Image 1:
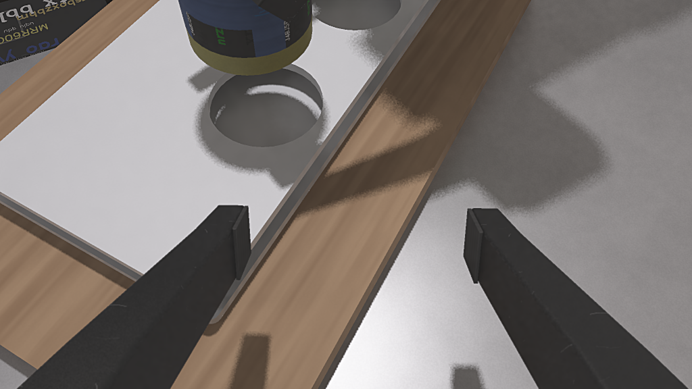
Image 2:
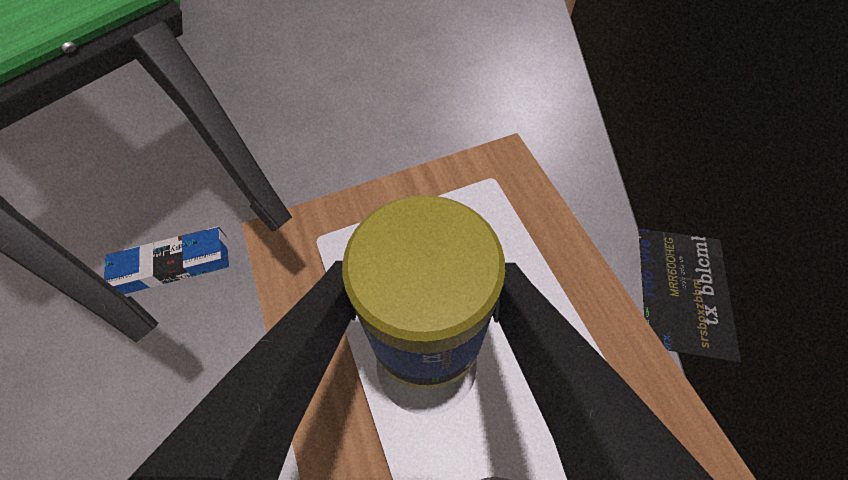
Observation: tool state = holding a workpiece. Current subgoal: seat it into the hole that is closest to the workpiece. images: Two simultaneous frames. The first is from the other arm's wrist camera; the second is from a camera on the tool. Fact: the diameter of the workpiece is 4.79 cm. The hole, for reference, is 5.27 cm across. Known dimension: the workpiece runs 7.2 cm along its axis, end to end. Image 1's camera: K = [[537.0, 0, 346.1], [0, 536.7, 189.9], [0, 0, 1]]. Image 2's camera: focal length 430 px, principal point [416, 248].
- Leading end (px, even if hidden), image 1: [251, 34]
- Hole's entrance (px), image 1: [265, 101]
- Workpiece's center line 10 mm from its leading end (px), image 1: [248, 14]
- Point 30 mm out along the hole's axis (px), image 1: [259, 52]
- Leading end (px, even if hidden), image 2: [426, 333]
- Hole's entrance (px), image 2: [426, 361]
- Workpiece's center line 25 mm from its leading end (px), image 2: [425, 314]
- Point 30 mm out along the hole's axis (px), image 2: [425, 344]
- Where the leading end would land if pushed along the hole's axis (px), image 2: [427, 357]
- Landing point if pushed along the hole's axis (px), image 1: [262, 102]
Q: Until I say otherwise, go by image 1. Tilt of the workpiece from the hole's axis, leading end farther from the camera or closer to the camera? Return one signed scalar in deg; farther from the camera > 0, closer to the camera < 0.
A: 0
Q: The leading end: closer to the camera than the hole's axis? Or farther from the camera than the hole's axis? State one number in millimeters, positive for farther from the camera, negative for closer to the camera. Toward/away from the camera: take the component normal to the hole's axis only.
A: -0.6
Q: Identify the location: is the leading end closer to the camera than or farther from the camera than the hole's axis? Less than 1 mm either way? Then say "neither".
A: neither
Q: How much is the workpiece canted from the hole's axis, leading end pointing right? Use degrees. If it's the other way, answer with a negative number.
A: 0
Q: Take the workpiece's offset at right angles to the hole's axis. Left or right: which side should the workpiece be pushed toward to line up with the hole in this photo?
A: right
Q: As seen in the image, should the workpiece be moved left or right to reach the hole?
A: Right
